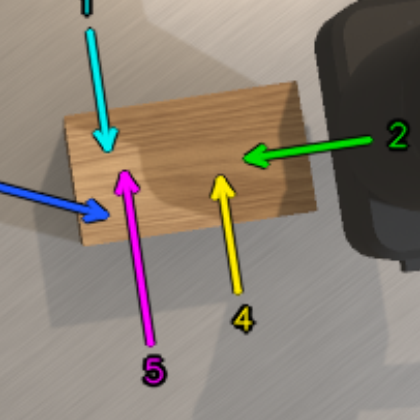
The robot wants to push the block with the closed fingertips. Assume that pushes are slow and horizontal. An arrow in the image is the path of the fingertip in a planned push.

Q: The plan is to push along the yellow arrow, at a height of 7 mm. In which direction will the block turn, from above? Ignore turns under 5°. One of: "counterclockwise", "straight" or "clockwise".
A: counterclockwise
